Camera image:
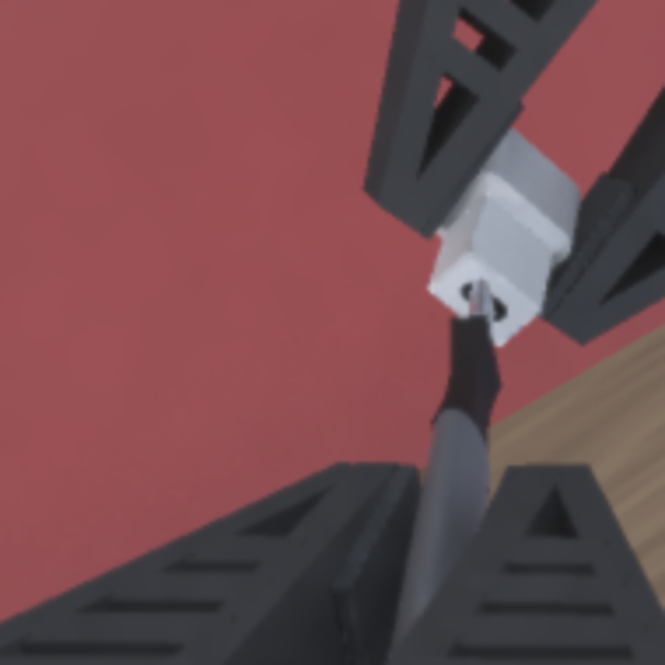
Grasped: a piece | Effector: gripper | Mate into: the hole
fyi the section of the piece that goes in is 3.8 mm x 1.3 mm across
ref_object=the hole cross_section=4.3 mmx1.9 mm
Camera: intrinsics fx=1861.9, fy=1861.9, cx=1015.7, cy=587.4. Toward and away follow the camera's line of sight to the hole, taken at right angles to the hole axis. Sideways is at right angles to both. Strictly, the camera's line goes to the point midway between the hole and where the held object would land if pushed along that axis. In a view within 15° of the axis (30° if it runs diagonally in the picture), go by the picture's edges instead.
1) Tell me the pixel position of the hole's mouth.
x=484, y=301

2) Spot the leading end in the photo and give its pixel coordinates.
x=483, y=298

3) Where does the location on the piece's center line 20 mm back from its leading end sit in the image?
x=467, y=413

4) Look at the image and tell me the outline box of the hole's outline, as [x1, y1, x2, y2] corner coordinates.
[462, 283, 505, 319]

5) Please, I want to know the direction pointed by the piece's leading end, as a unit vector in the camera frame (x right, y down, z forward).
[-0.17, -0.56, 0.81]

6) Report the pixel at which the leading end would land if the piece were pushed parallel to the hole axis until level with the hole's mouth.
x=498, y=241

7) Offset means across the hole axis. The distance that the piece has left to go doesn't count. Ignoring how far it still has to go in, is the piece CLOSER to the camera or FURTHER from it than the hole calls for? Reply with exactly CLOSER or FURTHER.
CLOSER

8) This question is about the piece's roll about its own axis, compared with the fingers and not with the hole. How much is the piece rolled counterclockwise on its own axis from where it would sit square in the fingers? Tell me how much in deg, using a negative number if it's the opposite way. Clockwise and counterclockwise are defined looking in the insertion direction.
2

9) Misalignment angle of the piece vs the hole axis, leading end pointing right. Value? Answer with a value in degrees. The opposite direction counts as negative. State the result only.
-3

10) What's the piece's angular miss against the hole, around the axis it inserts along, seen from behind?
39 degrees clockwise

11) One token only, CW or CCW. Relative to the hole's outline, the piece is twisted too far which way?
CW

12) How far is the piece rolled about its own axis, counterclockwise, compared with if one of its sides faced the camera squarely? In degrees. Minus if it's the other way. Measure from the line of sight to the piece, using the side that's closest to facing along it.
17

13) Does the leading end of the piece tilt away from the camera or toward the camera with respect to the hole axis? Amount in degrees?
6° away

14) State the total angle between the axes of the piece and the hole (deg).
7
